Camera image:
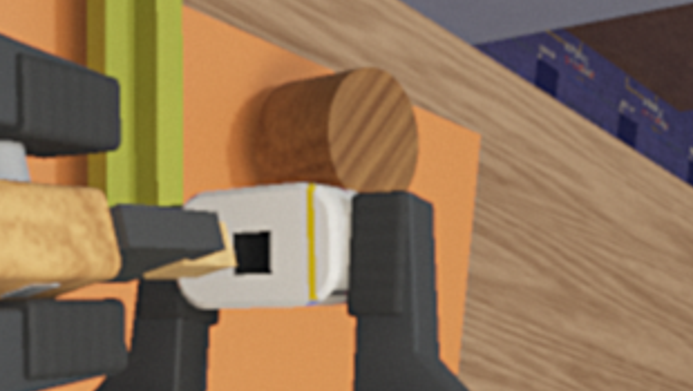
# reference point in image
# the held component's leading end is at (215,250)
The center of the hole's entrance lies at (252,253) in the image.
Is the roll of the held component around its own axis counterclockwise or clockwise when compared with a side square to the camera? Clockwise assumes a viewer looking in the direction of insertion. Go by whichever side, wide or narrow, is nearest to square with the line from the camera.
Counterclockwise
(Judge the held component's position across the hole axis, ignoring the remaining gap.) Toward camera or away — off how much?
1 mm toward the camera.
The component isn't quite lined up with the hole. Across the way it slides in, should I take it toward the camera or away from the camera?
away
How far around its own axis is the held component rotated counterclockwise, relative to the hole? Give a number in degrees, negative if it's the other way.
13.5
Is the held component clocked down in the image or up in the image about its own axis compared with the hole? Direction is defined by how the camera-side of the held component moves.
Up
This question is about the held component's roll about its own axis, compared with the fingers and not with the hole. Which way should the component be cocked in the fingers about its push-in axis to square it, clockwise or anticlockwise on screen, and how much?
clockwise, 13.5°
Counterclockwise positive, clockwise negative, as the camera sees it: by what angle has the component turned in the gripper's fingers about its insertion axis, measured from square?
13.5°
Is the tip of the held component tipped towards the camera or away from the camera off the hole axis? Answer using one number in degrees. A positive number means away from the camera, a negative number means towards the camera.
-0.5
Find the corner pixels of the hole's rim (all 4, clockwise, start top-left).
(232,232), (271,229), (272,274), (233,275)
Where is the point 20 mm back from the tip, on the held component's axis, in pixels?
(137,247)
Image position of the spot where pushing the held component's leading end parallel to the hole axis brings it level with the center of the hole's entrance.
(259,252)
